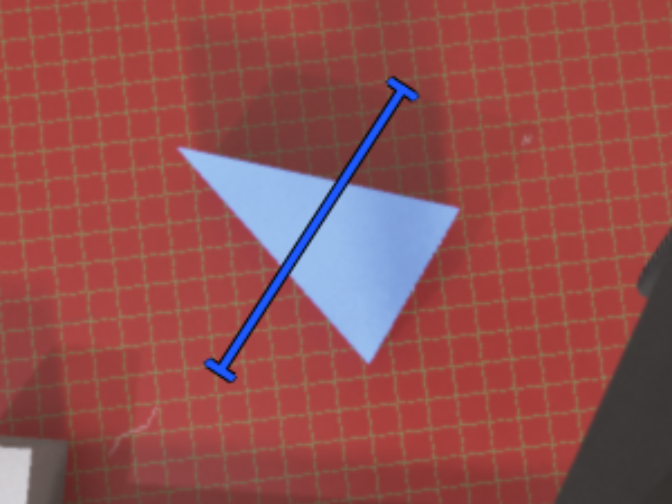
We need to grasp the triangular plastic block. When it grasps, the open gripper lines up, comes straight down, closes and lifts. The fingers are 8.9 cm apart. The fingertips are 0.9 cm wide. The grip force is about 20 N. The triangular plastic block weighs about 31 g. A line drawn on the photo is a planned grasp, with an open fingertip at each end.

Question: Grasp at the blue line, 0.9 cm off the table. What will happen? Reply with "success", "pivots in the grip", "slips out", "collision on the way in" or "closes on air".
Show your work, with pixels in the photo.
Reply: Open fingertips: [220, 370] and [402, 89]
Way in: clear.
The fingers overlap it by 1.3 cm from their tips.
Width at the pads: 2.6 cm
Once gripped, the pads press on it about 20° from head-on.
Weight: about 31 g
Center of mass: [337, 246], 0.8 cm horizontally from the middle of where it's gripped
The pads can hold that.
Answer: success
